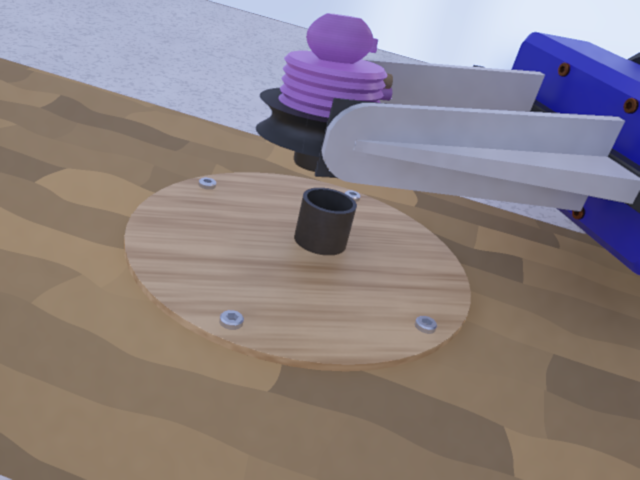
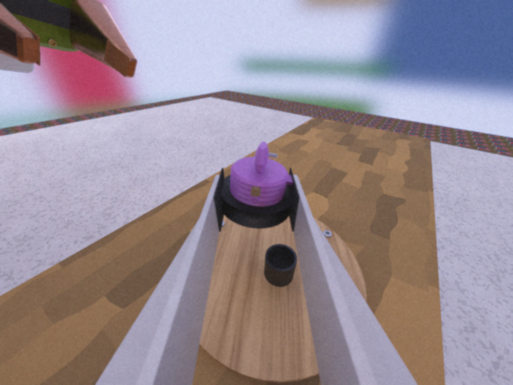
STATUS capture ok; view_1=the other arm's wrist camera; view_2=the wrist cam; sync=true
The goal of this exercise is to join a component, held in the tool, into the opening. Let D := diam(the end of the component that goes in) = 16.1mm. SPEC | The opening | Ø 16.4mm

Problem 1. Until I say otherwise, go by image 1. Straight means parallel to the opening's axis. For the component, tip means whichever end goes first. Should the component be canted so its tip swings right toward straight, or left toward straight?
Left
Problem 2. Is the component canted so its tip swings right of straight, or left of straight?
Right
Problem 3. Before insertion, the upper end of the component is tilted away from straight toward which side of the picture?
Left
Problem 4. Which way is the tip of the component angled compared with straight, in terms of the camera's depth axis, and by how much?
Toward the camera, 4.3°
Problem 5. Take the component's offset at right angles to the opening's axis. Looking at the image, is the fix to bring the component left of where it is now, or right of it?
The fix is to bring it right.
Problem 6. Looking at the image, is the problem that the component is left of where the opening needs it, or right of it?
It's left of it.
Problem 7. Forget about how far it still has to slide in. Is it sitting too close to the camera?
Yes
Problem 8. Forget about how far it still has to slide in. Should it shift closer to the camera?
No
